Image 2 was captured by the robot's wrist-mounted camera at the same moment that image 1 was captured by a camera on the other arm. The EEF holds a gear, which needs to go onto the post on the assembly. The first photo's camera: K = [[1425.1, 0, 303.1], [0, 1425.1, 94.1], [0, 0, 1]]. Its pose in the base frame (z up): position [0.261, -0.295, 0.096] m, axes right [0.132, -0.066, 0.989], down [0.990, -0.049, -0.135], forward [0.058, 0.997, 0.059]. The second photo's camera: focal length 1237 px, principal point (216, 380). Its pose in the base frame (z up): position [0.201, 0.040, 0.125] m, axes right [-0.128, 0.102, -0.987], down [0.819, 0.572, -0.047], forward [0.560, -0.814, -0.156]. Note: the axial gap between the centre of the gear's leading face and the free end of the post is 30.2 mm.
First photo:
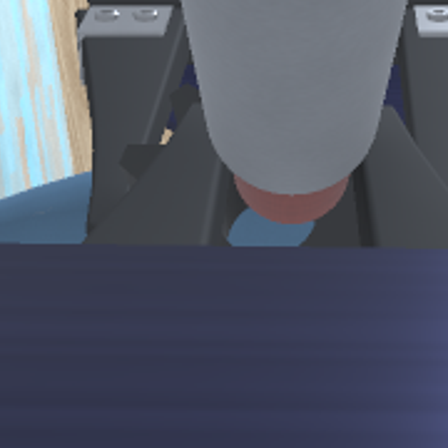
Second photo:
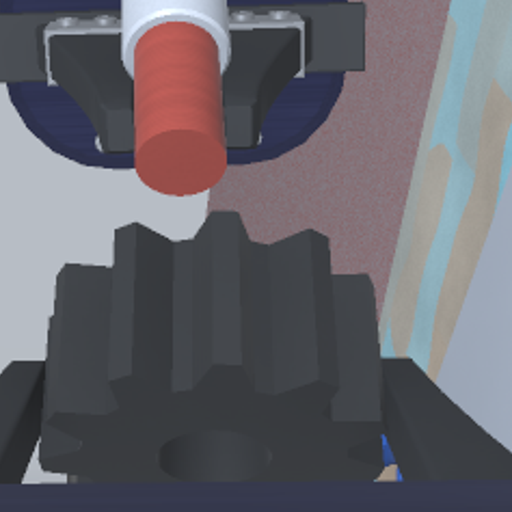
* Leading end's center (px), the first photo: (266, 206)
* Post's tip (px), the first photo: (291, 166)
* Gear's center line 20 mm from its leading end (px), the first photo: (273, 242)
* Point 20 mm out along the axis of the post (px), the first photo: (291, 202)
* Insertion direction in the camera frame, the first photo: [0.01, -0.28, -0.96]
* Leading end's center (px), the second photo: (212, 315)
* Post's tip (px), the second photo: (181, 163)
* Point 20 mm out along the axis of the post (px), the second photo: (185, 265)
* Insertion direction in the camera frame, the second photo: [-0.05, -0.81, 0.58]
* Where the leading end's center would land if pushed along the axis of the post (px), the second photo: (203, 155)
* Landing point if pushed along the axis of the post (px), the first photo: (263, 154)
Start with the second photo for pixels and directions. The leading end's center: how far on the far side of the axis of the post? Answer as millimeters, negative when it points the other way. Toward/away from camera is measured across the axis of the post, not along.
-1.4
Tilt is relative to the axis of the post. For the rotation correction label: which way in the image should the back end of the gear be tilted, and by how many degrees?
Right, 2.2°
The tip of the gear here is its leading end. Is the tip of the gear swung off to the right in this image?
Yes.
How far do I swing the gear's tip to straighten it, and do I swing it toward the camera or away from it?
3.9°, away from the camera
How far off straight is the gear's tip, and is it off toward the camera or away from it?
3.9°, toward the camera
